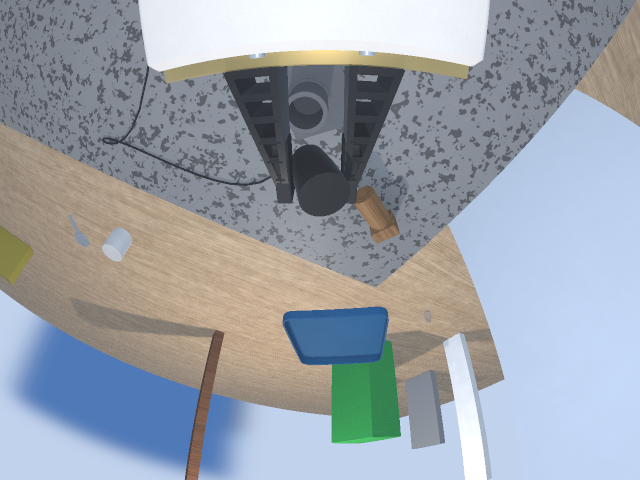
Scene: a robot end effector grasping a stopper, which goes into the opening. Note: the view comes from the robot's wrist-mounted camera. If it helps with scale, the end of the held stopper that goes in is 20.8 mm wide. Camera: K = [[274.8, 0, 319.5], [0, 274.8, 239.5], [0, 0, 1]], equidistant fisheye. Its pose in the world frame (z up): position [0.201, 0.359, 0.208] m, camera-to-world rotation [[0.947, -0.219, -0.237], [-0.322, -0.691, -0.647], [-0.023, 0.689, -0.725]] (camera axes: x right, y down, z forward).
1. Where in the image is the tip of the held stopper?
(308, 159)

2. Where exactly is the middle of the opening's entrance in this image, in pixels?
(305, 113)

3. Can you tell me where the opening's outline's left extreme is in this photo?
(287, 110)

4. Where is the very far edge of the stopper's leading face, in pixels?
(305, 174)

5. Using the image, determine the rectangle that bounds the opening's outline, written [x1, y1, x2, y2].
[287, 96, 322, 129]

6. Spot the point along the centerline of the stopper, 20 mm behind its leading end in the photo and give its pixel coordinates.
(318, 181)

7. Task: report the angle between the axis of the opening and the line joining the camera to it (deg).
18

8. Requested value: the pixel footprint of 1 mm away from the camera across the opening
1.5

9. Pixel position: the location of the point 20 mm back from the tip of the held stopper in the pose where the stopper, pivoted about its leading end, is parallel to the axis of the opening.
(305, 180)

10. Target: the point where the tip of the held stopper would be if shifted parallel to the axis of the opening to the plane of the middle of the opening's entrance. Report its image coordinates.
(312, 131)

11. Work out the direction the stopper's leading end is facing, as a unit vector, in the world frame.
[-0.24, 0.12, -0.96]

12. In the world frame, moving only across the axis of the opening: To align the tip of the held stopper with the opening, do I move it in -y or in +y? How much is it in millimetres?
13 mm +y

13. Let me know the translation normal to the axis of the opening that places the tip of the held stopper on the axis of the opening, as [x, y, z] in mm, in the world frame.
[0.1, 13.0, 0.0]

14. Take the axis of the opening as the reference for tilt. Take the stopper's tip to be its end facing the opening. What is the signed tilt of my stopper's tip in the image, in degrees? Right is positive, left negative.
-16°

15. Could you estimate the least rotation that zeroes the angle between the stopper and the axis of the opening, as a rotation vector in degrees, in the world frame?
[-7, -14, 0]

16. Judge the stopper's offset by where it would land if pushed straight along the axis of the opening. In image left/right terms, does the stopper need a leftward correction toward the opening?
Yes

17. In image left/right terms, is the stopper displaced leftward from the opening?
No

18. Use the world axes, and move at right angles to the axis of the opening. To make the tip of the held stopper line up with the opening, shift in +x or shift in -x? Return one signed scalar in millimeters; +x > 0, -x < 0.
0

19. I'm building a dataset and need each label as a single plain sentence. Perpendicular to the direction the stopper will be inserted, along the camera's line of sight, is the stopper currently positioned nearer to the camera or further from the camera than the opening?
It is positioned further from the camera.

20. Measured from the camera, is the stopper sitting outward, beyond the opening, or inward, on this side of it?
Outward

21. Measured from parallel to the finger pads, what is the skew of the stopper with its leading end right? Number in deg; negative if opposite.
-15
